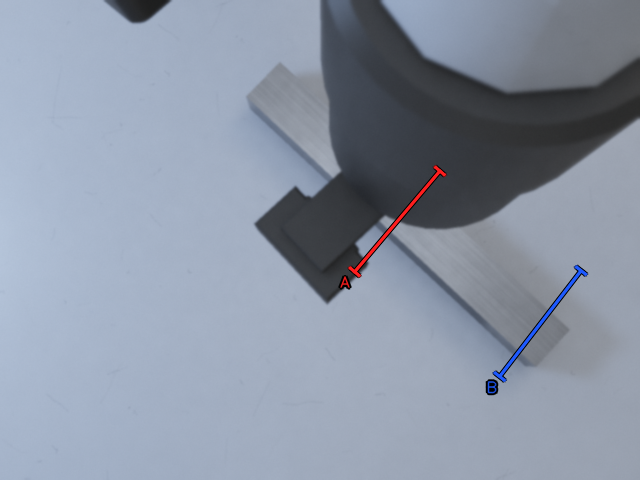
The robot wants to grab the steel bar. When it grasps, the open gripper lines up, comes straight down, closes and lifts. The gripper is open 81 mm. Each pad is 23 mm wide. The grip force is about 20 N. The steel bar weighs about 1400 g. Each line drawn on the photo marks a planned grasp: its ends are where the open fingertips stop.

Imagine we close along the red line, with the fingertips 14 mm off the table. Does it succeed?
Yes.
